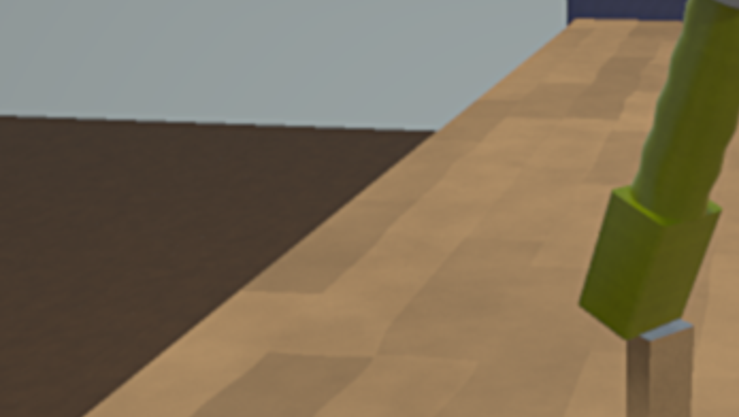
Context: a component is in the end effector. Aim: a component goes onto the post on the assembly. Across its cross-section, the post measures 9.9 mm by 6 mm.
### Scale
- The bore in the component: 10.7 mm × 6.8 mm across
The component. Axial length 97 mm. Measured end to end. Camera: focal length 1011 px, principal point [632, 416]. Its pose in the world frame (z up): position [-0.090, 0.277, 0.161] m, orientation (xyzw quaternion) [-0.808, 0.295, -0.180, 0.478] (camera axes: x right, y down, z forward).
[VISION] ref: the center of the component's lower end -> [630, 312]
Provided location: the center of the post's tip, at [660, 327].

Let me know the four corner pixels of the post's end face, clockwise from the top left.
[626, 329], [670, 314], [694, 325], [650, 340]

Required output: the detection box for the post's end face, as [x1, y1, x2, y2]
[626, 314, 694, 340]

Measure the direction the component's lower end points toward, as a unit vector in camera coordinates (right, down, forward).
[-0.28, 0.76, 0.59]

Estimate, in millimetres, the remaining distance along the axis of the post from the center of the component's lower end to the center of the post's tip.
4 mm

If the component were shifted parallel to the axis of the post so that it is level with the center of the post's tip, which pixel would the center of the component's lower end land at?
[629, 334]

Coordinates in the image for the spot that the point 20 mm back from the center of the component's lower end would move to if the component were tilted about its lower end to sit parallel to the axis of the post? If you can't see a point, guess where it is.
[631, 190]

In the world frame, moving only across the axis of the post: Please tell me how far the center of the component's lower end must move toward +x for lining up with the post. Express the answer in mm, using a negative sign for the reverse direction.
6

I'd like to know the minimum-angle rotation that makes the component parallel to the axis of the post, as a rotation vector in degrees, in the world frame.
[-17, -6, 0]

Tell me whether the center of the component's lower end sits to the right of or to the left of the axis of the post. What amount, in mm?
Left, 5 mm

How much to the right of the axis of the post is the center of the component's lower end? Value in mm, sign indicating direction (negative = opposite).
-5

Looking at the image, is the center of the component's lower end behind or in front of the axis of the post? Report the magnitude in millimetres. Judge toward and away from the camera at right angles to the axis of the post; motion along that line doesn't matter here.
In front, 3 mm

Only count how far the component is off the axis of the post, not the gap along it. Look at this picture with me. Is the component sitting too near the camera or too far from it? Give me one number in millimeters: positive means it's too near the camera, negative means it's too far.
+3 mm

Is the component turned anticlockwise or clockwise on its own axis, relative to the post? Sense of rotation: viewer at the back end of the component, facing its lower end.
Anticlockwise

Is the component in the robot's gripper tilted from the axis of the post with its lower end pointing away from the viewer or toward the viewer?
Away

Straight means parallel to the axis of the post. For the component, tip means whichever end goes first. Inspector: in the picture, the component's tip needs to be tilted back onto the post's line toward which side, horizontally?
Right

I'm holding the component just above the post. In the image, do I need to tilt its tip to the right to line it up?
Yes

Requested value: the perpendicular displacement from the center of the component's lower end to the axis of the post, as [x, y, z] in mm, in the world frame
[5.8, -1.1, 0.0]

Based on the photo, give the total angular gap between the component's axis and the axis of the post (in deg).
18.2 degrees
